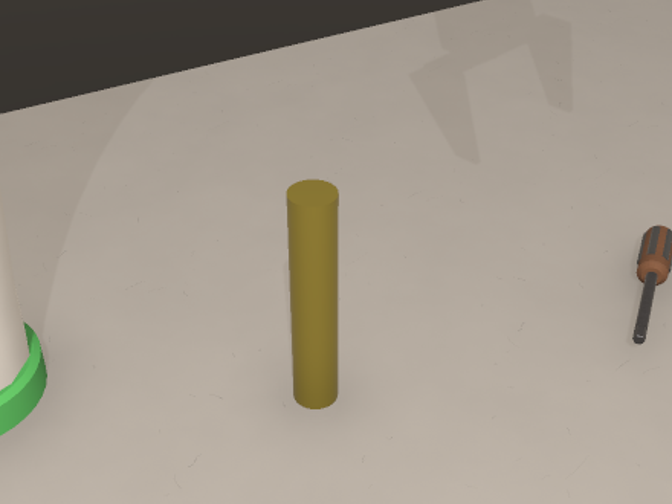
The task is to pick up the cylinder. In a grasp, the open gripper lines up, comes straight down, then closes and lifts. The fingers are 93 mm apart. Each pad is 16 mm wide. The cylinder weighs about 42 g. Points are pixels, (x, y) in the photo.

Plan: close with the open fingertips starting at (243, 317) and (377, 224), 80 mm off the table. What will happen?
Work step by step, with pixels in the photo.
Way in: clear.
The fingers overlap it by 38 mm from their tips.
Width at the pads: 22 mm
Once gripped, the pads press on it head-on.
Weight: about 42 g
Center of mass: (314, 301), 2 mm horizontally from the middle of where it's gripped
The pads can hold that.
Answer: It's held firmly, and lifts cleanly.
